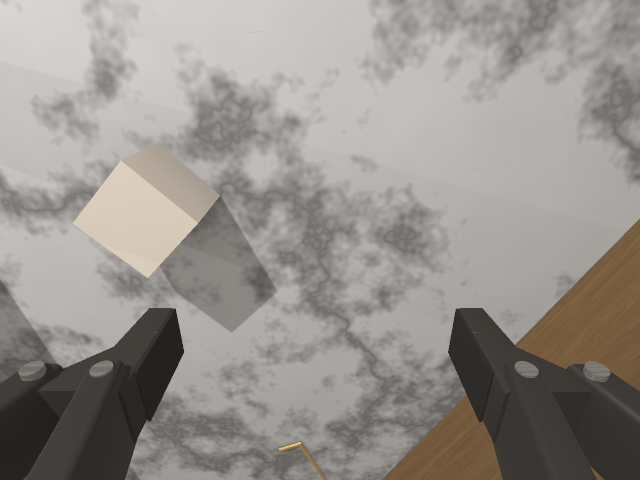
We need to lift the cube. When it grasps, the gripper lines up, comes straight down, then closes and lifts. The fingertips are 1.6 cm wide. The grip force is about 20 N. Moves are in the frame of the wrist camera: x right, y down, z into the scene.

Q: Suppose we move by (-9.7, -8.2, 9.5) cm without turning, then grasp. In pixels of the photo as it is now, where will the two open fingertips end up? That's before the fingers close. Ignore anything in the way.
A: (68, 137) and (212, 137)

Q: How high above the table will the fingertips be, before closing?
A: 2.1 cm

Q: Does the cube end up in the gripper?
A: No.

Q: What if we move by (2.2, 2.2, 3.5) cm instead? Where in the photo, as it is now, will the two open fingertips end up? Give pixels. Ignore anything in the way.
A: (271, 364) and (476, 364)

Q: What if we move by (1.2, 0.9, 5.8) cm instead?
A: (256, 318) and (433, 318)

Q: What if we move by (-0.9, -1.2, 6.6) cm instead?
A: (213, 270) and (381, 270)

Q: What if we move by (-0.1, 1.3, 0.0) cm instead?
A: (178, 373) and (449, 374)

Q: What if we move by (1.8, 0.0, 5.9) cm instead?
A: (268, 298) and (445, 299)

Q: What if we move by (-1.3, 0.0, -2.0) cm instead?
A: (94, 351) and (428, 351)

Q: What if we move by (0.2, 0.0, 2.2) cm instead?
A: (210, 315) and (436, 315)

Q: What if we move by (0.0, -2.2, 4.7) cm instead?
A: (222, 249) and (411, 249)
